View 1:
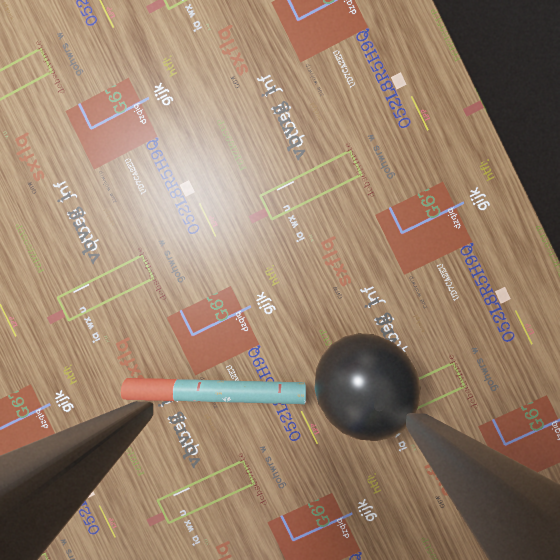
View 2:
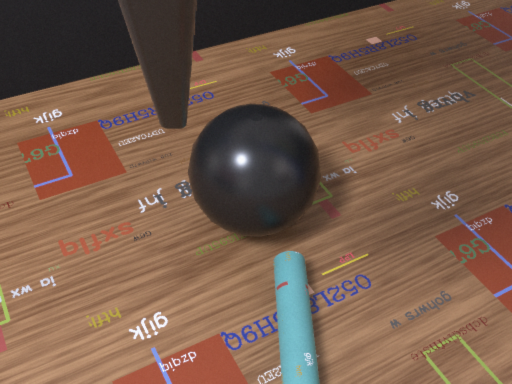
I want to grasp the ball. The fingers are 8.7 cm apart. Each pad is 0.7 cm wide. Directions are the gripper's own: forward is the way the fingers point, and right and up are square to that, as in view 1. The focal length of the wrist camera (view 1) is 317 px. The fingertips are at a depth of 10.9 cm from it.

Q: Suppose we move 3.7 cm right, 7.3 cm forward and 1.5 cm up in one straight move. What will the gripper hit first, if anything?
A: Nothing
